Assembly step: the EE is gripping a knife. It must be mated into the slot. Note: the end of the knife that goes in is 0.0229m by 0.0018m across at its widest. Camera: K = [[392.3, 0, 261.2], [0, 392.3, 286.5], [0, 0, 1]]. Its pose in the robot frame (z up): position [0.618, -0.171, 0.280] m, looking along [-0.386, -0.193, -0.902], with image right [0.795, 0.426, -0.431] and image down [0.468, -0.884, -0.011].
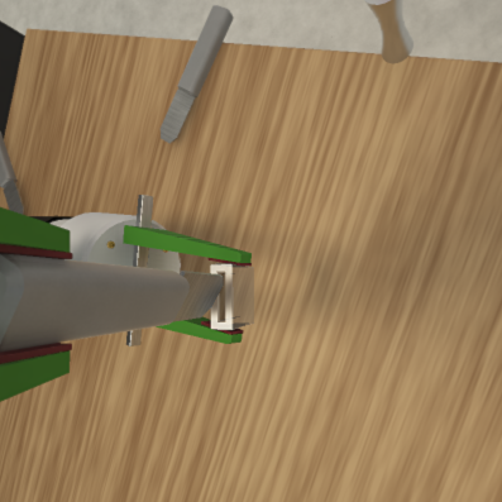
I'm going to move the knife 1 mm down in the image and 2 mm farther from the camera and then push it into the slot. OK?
No. That move goes the wrong way. Turn the knife 30° counterclockwise, as seen from its back end. Shift the knife 1 mm down in the image and 2 mm closer to the camera. Then slide it straight in.
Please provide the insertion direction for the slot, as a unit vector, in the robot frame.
[-0.16, -0.07, -0.99]
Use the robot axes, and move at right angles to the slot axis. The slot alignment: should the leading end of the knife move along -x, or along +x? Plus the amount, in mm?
+x, 2 mm
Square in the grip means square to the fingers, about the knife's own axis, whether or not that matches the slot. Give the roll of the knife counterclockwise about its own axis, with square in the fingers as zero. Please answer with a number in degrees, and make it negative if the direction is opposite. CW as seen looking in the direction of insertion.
-30
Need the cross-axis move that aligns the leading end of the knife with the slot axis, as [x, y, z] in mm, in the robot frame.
[2.2, 0.6, -0.4]
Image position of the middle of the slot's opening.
(221, 296)
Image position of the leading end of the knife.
(216, 295)
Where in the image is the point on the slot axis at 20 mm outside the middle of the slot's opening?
(205, 298)
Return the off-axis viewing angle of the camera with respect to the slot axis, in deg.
22°
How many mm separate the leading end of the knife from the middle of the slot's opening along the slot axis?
1 mm
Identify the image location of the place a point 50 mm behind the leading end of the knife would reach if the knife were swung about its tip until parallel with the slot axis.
(166, 299)
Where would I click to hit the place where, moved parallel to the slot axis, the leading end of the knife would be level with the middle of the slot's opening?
(217, 295)
